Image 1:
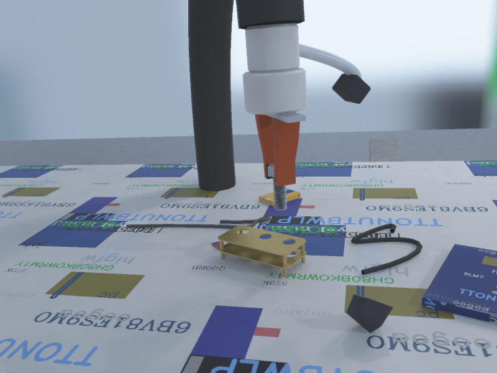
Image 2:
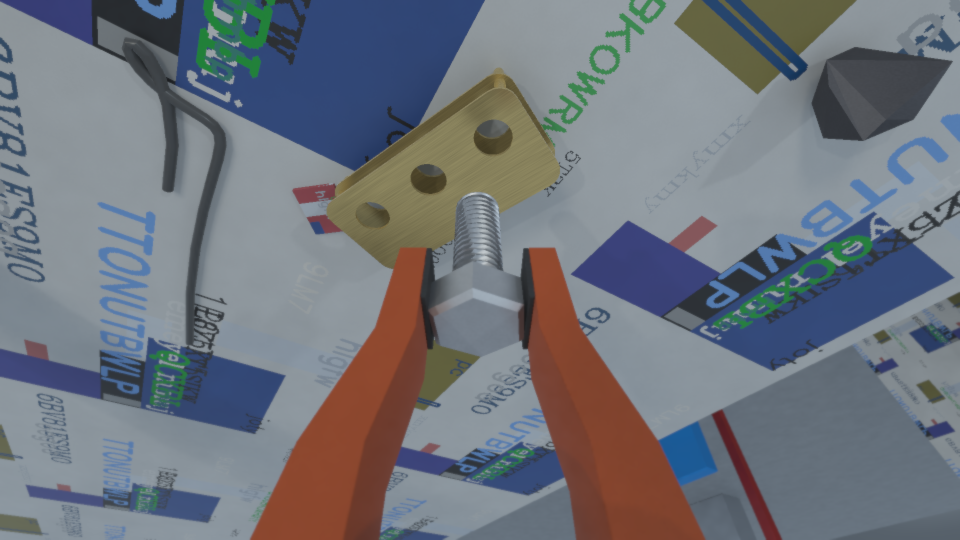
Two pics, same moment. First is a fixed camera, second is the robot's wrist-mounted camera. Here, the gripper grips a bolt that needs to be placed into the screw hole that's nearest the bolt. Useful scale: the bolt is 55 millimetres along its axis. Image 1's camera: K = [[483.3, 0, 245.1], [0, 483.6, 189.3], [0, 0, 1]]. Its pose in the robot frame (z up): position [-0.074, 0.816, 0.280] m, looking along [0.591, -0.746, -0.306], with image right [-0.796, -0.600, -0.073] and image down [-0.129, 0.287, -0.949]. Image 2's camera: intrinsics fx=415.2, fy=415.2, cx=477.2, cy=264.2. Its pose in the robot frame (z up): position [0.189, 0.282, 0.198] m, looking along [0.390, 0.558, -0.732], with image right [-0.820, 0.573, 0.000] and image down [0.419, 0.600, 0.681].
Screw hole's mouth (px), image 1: [289, 241]
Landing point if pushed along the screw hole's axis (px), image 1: [282, 240]
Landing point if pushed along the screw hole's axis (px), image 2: [477, 151]
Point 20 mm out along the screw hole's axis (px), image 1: [288, 226]

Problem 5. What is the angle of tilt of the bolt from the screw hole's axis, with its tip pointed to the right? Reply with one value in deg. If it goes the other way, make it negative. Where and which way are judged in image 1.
0.0
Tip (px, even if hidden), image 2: [477, 209]

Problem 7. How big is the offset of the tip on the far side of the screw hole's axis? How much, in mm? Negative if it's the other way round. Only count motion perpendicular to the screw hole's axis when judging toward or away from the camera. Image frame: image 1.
4.1

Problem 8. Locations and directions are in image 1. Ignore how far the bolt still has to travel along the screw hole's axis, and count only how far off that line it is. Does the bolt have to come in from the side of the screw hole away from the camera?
Yes
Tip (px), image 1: [280, 208]
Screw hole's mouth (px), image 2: [493, 138]
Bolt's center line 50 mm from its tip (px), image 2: [477, 315]
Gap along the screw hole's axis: 43.5 mm
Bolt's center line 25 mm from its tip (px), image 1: [279, 188]
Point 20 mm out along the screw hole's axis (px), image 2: [494, 161]
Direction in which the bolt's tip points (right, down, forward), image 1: [0.07, 0.95, 0.31]
